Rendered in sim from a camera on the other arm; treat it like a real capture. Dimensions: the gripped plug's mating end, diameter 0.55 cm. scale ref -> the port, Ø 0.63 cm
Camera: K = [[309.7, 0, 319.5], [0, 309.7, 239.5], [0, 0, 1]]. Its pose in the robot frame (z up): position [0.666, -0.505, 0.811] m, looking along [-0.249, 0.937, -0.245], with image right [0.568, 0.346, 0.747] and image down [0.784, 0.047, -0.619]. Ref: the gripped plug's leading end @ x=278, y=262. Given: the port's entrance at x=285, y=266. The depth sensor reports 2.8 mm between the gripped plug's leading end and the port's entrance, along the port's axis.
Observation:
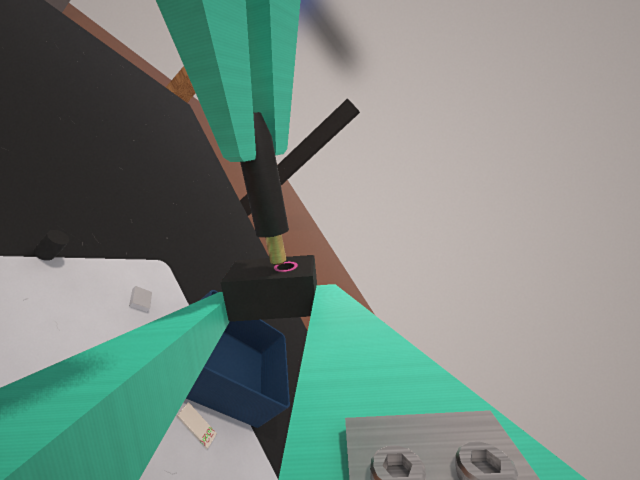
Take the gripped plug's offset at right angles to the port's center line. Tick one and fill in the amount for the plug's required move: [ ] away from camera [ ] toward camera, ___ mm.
Away from camera, 2.4 mm
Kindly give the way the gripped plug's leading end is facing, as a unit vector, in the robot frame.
[0.74, 0.38, -0.55]
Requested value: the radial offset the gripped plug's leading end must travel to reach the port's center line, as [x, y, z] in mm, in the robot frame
[-0.4, 2.9, 1.3]
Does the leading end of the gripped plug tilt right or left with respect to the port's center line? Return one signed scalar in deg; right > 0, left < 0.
+3
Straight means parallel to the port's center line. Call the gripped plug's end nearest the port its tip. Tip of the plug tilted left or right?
Right
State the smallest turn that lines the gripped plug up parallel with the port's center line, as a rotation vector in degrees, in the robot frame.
[-1, 3, 1]
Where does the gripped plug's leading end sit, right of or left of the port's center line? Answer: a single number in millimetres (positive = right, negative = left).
-2.2
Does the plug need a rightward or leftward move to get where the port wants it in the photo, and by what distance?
Rightward, 2.2 mm
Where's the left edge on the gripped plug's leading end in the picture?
x=273, y=263
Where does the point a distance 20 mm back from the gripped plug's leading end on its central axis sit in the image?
x=267, y=205
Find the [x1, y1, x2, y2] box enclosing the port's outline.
[276, 263, 294, 270]
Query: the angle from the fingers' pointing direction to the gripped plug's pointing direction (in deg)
4
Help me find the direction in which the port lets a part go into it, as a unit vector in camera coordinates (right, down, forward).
[0.08, 0.94, 0.33]
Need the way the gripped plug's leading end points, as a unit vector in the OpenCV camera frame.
[0.14, 0.94, 0.31]
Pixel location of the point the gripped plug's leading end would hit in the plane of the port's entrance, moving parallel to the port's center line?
x=279, y=270
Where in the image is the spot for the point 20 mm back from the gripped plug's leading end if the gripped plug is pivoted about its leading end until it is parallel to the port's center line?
x=270, y=205
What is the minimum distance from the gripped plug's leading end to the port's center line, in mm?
3.3
